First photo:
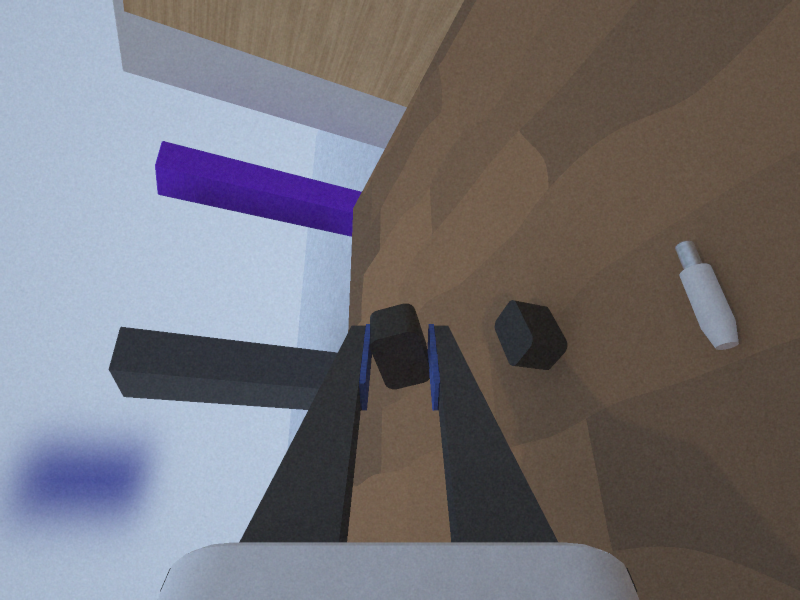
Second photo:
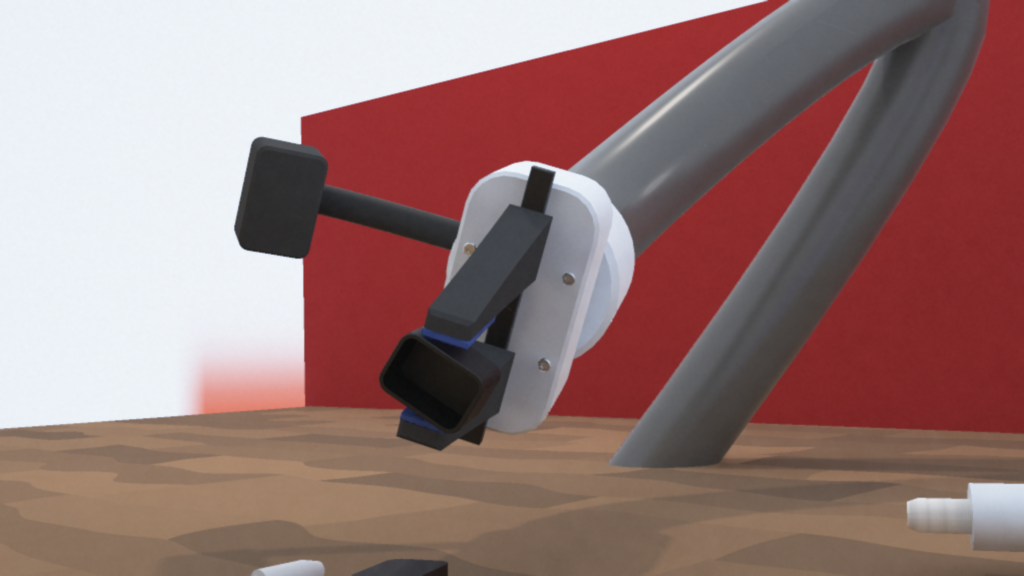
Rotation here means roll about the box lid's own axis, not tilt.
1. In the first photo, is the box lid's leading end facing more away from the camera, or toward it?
away
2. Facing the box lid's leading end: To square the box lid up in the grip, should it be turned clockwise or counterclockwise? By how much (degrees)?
16 deg counterclockwise
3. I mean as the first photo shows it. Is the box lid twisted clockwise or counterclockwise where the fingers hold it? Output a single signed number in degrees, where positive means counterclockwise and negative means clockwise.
+16
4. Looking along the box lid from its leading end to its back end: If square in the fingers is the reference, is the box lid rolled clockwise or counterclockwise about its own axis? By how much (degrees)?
16 deg clockwise
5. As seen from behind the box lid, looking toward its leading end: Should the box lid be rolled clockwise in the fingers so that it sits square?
yes
